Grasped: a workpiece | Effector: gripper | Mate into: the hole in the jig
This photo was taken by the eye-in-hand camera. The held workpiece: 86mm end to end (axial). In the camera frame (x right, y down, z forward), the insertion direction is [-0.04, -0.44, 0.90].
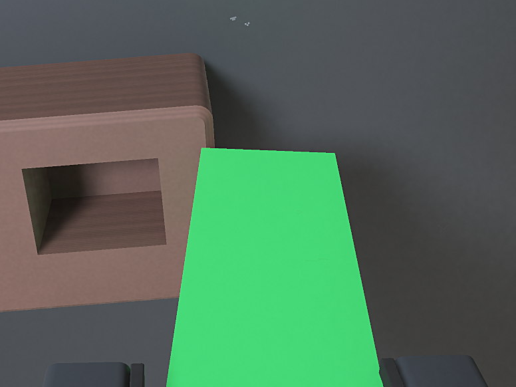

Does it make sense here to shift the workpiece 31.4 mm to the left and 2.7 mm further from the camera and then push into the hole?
No. Swing the workpiece's back end 6° to the right, pivoting on its tip. Twist it 4° anticlockwise, as seen from its back end. Then make that move, and slide it straight in.
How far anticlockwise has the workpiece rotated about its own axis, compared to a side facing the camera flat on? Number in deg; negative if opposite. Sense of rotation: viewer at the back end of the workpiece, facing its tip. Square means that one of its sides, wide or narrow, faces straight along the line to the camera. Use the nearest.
-4
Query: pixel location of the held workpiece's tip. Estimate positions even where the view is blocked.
(265, 190)
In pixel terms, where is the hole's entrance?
(96, 207)
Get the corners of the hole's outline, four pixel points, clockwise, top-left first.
(21, 168), (158, 158), (166, 244), (37, 254)
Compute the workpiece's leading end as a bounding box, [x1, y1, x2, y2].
[207, 151, 326, 228]
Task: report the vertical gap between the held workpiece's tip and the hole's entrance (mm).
1.4
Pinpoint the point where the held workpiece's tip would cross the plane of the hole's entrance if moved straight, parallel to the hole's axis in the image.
(264, 186)
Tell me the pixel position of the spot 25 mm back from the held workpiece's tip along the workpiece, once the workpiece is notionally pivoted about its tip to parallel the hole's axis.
(285, 269)
